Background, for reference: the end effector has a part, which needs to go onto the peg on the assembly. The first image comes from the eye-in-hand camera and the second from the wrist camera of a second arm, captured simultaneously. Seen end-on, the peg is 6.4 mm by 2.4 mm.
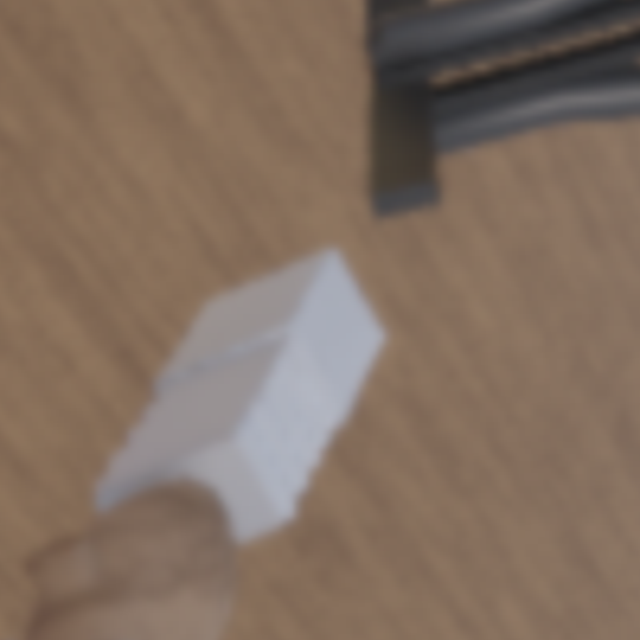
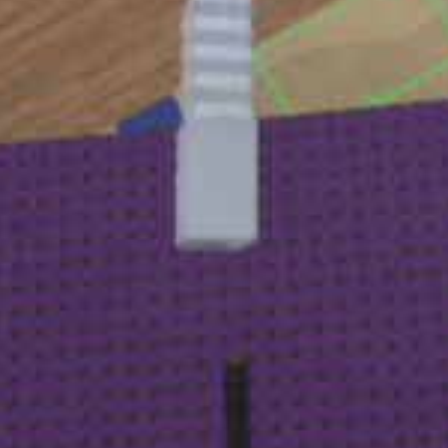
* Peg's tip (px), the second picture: (236,357)
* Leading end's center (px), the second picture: (215,244)
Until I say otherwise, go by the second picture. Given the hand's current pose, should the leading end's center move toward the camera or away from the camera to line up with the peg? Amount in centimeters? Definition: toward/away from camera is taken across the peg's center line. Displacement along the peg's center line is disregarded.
1.15 cm toward
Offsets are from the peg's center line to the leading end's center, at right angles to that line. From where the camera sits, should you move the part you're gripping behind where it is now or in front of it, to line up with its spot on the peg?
In front
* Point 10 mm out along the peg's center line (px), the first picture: (406,238)
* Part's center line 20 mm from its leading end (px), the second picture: (216,100)
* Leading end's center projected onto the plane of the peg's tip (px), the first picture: (299,266)
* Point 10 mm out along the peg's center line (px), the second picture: (234,279)
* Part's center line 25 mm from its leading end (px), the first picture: (218,455)
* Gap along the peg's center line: 1.32 cm
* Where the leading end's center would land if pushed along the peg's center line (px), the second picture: (217,339)
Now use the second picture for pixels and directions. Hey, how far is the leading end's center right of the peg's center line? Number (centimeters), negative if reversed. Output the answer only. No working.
-0.24
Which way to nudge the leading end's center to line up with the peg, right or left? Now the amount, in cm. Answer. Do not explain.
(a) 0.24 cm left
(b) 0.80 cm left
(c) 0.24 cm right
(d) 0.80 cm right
c
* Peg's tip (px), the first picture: (405,201)
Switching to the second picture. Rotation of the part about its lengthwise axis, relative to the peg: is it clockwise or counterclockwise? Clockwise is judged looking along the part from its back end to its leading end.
Counterclockwise
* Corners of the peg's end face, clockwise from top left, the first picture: (368,196), (436,181), (442,205), (374,220)
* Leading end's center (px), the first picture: (295,319)
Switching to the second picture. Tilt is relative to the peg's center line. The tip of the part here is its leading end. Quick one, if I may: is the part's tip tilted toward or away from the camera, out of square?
Toward
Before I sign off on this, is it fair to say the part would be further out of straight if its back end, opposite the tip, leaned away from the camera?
Yes
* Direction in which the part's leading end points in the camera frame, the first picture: [0.22, -0.33, 0.92]
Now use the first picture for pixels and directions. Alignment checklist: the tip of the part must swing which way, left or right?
left
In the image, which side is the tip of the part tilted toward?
Right
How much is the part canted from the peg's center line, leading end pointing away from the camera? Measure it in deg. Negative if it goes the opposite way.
-4
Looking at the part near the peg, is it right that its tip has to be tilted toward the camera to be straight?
No
